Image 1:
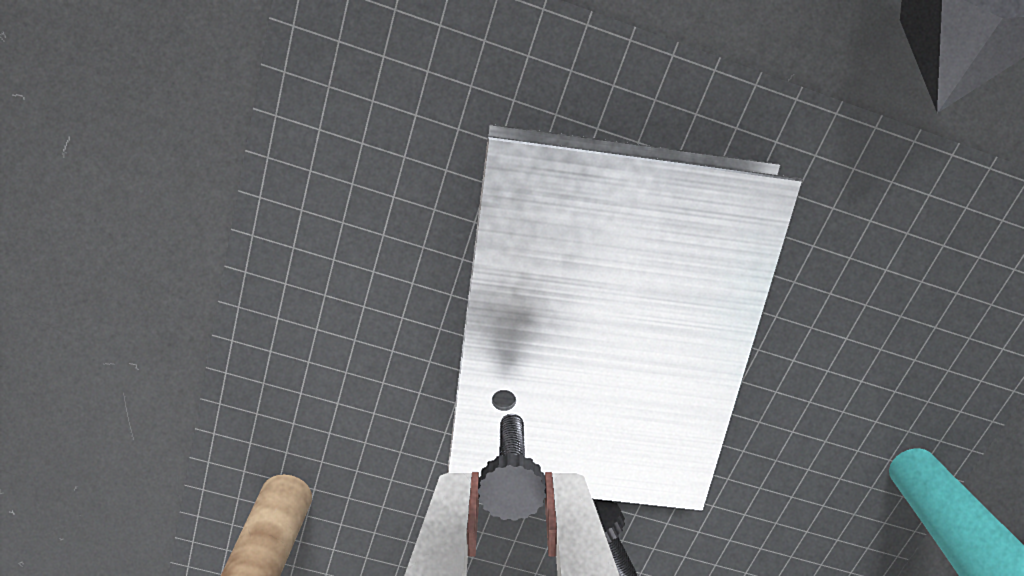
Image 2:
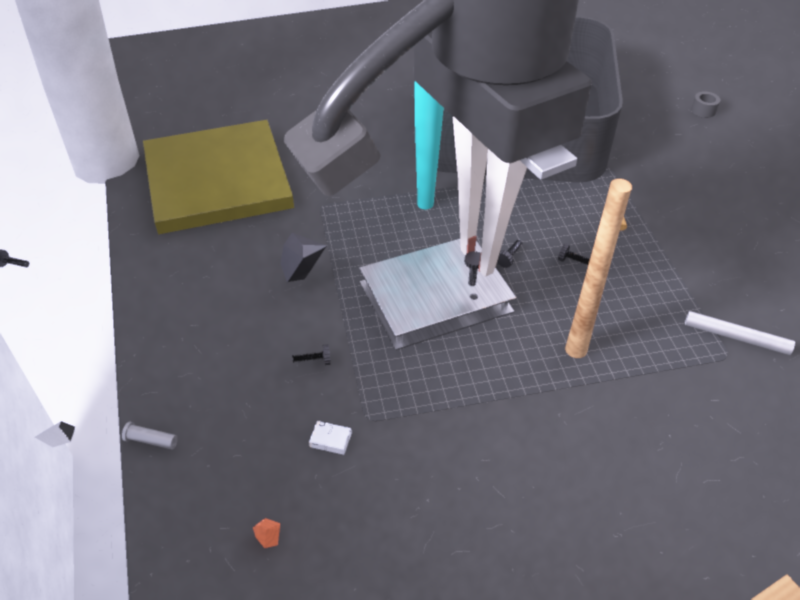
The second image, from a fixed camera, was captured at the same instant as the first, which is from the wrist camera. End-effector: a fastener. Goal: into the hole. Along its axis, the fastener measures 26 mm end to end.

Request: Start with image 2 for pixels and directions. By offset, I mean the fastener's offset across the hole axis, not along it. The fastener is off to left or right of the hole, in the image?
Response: Left
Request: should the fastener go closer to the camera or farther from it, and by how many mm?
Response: closer to the camera, 1 mm
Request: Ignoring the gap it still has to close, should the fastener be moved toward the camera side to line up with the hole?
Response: Yes
